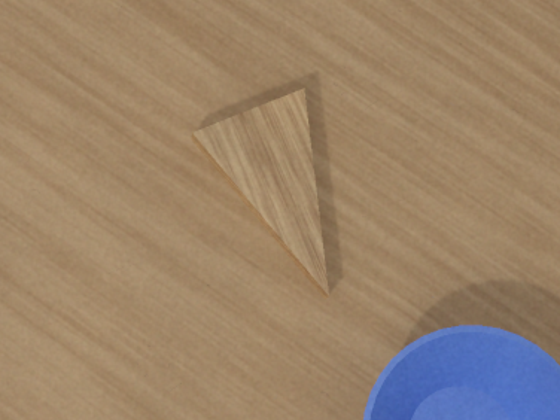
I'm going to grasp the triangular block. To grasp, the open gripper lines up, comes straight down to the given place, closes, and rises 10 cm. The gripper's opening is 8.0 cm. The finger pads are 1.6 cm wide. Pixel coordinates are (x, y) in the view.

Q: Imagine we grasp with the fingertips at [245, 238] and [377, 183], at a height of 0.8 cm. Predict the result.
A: It's held firmly, and lifts cleanly.
